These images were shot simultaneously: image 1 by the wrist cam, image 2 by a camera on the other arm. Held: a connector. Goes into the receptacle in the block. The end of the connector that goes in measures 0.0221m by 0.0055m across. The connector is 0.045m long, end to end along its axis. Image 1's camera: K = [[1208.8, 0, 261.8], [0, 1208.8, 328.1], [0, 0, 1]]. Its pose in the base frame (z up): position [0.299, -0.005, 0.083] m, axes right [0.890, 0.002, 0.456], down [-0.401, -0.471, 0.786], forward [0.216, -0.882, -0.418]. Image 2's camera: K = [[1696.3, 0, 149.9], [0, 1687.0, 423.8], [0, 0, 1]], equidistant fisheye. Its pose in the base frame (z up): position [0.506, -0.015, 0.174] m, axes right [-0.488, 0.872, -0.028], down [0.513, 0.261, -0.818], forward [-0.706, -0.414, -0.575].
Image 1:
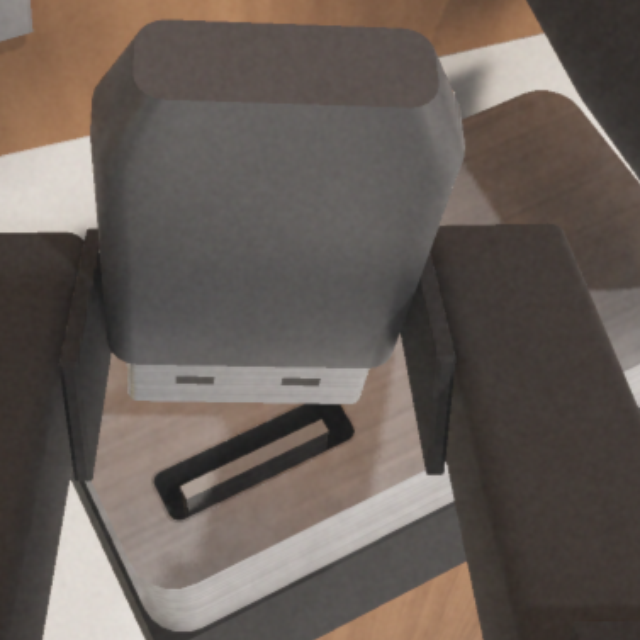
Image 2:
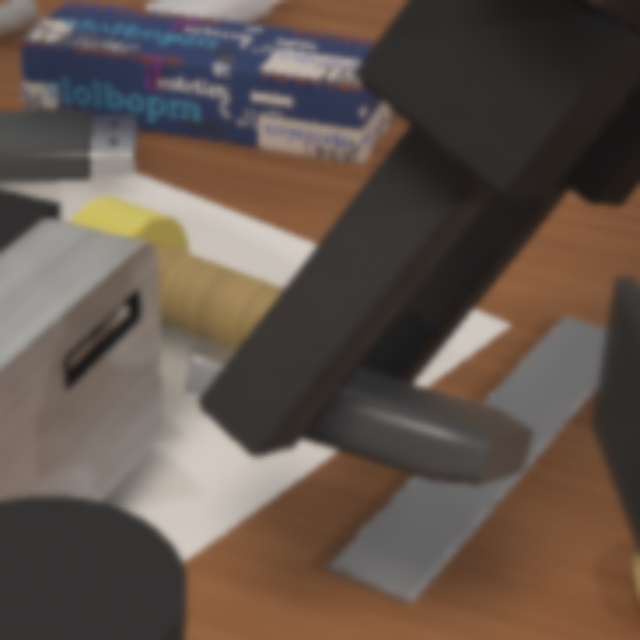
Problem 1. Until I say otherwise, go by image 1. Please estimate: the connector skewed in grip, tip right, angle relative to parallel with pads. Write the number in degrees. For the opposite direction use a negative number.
-4
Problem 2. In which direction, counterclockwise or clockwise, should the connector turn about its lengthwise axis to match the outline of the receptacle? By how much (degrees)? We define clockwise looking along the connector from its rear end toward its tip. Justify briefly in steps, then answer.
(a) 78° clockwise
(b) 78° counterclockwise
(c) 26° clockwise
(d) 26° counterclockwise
Across its tip, its midline runs from [129, 375] to [358, 379]
Matched to the receptacle, that would run from [139, 422] to [344, 335]
So it's rolled about 26° clockwise
=> d
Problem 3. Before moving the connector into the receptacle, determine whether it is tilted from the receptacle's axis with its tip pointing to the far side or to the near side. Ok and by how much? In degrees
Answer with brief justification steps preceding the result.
Tip at [244, 377]
30 mm back along its center line: [268, 199]
If it were straight, that would be at [239, 202]
The difference has a component of 2.5 px to the far side
At about 11.19 px/mm, that's 2.5 / 11.19 = 0.2 mm
Its rear end leans asin(0.2 / 30) = 0° that way
=> 0°
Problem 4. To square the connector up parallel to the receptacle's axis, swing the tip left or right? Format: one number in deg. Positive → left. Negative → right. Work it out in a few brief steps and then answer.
Tip at [244, 377]
30 mm back along its center line: [268, 199]
If it were straight, that would be at [239, 202]
The difference has a component of 28.6 px right
At about 13.44 px/mm, that's 28.6 / 13.44 = 2.1 mm
Its rear end leans asin(2.1 / 30) = 4° that way, so its tip points left
=> -4
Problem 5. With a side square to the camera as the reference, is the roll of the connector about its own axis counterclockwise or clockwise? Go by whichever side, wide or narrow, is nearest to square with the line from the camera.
Counterclockwise
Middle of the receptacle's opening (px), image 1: [255, 455]
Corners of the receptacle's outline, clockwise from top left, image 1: [149, 476], [332, 390], [358, 435], [173, 524]
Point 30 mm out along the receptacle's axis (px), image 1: [253, 328]
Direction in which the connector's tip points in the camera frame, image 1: [-0.07, 0.48, 0.88]
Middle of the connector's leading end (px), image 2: [223, 369]
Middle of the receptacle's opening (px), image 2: [103, 337]
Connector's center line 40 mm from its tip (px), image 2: [473, 445]
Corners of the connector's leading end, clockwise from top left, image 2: [190, 355], [261, 348], [254, 383], [182, 392]
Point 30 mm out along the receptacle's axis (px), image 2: [282, 387]
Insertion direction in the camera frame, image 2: [-0.87, -0.26, 0.41]
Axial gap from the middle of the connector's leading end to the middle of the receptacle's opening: 20.0 mm
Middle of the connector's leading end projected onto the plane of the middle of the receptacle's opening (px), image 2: [106, 337]
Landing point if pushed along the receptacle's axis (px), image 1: [246, 456]
